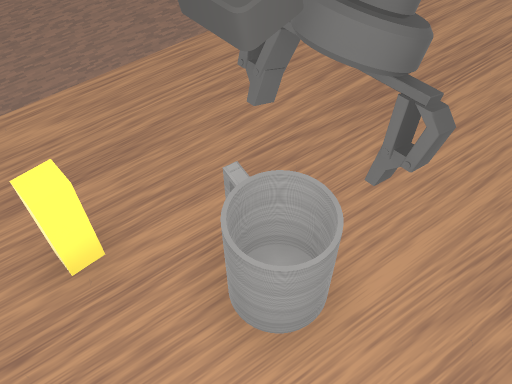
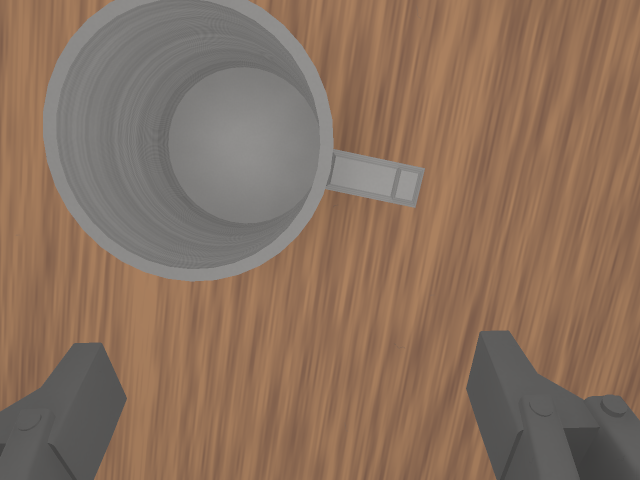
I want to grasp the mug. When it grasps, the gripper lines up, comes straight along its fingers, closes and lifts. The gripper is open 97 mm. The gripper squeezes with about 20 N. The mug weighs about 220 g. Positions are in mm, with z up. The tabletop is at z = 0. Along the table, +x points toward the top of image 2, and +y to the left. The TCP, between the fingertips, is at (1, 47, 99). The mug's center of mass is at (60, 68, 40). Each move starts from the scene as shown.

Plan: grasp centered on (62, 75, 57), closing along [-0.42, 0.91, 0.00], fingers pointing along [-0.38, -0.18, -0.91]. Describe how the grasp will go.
It's held firmly, and lifts cleanly.

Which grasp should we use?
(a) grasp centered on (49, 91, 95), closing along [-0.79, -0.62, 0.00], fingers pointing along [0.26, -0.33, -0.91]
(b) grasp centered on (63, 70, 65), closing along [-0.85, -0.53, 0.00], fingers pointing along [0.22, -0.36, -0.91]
(b)

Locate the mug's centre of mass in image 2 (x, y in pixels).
(245, 149)

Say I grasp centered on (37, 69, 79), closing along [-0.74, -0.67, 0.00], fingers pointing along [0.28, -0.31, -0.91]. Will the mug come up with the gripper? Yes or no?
No

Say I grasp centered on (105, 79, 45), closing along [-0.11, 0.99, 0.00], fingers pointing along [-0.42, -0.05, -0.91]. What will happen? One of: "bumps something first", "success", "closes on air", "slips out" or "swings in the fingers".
slips out

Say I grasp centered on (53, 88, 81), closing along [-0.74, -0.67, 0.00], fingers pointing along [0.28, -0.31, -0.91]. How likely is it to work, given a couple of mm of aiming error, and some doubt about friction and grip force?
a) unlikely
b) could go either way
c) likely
c

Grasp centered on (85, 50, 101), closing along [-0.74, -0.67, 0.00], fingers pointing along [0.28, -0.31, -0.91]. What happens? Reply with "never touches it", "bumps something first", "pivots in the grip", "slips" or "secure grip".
never touches it

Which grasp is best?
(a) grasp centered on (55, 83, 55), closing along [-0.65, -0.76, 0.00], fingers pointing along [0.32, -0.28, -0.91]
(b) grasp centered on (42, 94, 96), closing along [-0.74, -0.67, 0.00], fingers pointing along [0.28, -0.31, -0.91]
(a)

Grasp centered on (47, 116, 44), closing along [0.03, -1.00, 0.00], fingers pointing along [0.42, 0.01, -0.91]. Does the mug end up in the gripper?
No.

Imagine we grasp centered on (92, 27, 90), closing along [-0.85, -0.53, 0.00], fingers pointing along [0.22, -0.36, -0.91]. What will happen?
The fingers miss it, and close on air.

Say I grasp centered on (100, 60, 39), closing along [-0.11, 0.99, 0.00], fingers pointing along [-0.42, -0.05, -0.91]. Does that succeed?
No.

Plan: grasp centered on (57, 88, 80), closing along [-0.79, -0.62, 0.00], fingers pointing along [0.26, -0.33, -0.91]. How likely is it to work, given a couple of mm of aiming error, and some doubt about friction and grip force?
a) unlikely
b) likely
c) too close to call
b

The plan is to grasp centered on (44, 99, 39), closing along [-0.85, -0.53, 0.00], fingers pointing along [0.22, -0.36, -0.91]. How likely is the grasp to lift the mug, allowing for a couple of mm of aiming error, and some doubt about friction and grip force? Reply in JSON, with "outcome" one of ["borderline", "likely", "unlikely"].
{"outcome": "borderline"}
